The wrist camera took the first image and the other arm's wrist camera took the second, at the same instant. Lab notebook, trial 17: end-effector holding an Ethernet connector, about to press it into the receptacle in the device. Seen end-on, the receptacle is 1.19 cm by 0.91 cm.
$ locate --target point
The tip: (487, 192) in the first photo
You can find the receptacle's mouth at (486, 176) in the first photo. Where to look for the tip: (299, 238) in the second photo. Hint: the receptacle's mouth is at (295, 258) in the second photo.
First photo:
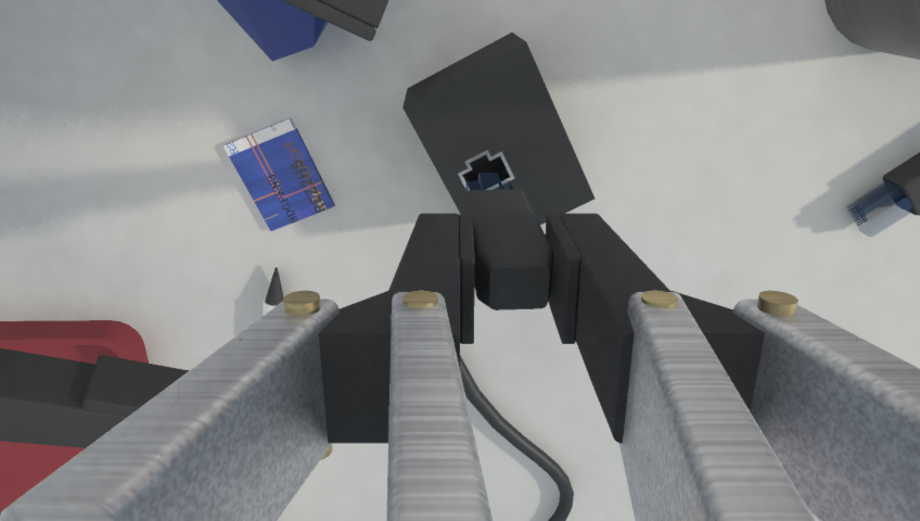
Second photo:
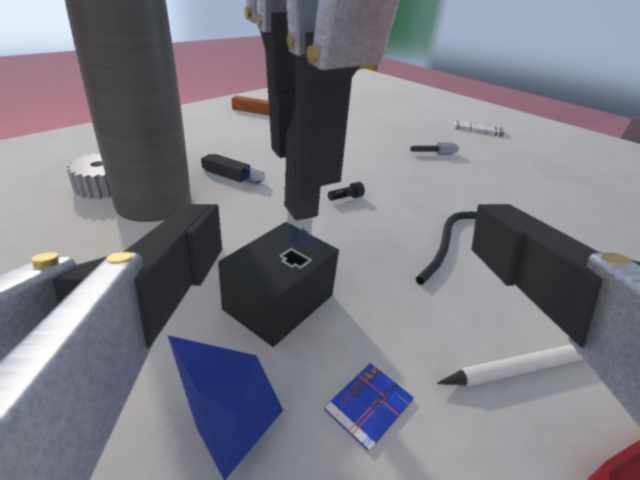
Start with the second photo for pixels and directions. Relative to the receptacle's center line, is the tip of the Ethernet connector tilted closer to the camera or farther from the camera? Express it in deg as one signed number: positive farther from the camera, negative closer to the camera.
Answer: -1.4
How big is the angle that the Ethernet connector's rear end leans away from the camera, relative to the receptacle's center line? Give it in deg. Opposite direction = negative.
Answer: 1.4
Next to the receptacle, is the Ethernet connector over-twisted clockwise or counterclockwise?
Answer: clockwise
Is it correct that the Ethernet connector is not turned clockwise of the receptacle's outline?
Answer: No
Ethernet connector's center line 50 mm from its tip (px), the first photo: (514, 274)
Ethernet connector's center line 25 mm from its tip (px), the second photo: (302, 191)
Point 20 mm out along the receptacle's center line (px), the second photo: (297, 224)
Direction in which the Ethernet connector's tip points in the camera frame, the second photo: [-0.08, 0.83, 0.55]
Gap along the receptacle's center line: 12.2 mm
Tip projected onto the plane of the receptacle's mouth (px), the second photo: (297, 258)
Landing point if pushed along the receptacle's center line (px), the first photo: (484, 178)
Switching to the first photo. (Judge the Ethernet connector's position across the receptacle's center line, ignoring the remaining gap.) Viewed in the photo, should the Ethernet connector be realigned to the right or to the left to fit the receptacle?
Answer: Right
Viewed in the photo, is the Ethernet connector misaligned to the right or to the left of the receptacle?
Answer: Left
